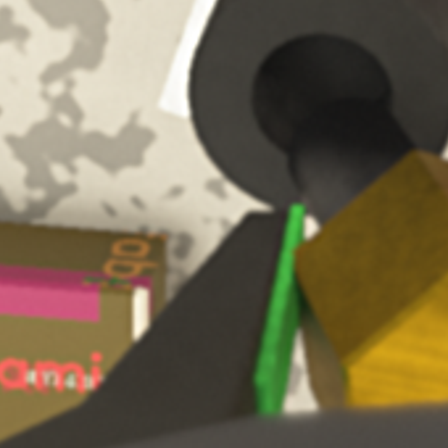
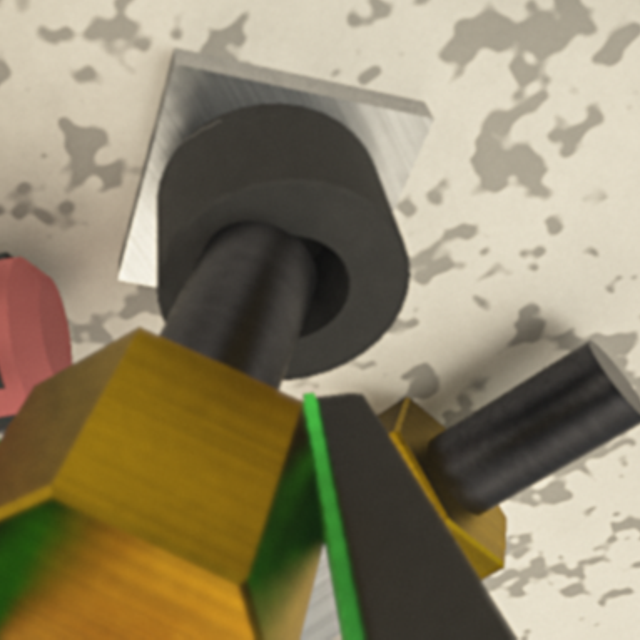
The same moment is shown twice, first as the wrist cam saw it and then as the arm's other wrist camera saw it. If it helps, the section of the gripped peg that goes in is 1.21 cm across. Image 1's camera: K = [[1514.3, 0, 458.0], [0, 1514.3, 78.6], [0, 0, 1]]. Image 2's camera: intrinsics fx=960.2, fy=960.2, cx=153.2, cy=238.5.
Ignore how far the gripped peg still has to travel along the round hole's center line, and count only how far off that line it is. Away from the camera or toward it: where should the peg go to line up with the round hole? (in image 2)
Away from it

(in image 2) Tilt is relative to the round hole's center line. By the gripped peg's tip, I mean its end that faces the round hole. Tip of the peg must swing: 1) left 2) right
1

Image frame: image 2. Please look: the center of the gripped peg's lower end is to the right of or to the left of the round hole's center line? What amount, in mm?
left, 2.2 mm

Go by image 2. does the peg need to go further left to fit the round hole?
no
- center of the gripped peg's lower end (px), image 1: (346, 152)
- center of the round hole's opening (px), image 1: (322, 100)
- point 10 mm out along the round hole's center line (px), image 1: (313, 143)
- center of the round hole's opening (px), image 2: (283, 290)
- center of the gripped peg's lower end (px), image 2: (258, 269)
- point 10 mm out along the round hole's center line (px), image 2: (294, 351)
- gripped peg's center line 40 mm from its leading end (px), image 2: (118, 593)
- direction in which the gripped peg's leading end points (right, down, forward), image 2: [0.33, -0.55, 0.76]
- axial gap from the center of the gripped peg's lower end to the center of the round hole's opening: 2.2 mm
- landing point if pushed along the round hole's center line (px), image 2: (256, 257)
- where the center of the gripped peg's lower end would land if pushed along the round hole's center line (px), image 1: (347, 142)
